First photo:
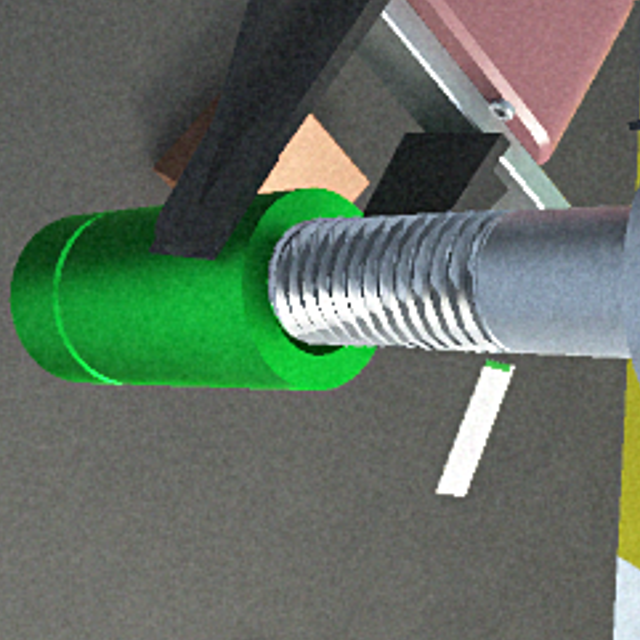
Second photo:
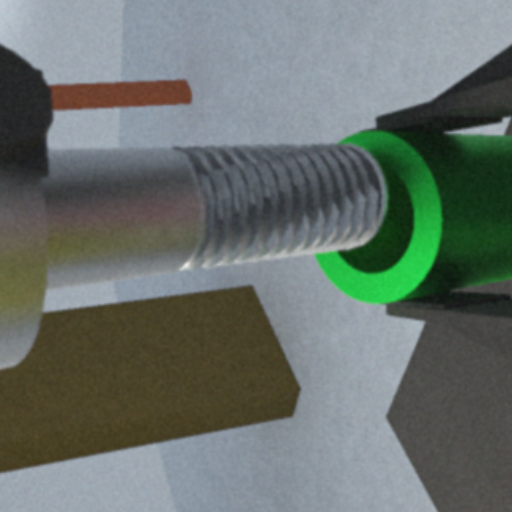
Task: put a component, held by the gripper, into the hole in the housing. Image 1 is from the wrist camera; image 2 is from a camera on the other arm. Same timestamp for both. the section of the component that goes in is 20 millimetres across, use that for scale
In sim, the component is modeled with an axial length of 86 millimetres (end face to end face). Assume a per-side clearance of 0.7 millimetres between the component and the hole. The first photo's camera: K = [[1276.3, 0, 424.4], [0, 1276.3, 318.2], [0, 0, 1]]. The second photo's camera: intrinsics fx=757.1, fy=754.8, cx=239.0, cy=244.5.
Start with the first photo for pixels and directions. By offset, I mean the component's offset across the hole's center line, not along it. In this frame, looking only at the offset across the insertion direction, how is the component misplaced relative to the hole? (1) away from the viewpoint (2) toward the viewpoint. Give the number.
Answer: 2

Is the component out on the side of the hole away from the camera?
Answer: No

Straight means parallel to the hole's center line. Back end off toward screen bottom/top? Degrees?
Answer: Toward screen bottom, 2.0°

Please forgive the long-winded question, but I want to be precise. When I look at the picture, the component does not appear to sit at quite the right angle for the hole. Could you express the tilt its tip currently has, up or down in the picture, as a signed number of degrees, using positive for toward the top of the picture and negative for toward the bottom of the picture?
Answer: +2.0°

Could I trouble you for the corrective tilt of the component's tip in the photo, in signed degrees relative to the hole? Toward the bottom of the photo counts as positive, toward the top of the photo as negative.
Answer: +2.0°

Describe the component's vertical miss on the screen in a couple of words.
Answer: Too far up
